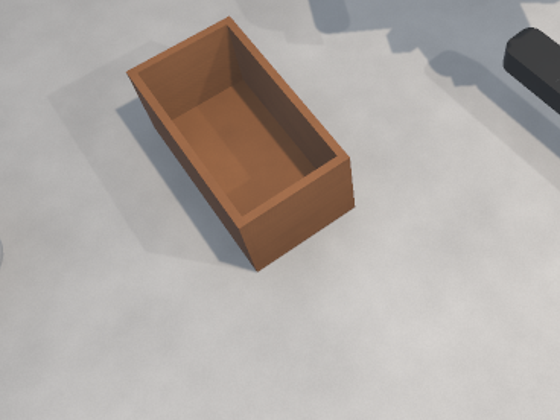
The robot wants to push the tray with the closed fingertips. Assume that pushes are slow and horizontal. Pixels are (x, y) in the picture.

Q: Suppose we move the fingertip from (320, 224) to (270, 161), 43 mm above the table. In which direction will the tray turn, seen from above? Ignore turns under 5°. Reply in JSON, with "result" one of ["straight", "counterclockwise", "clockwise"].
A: {"result": "straight"}
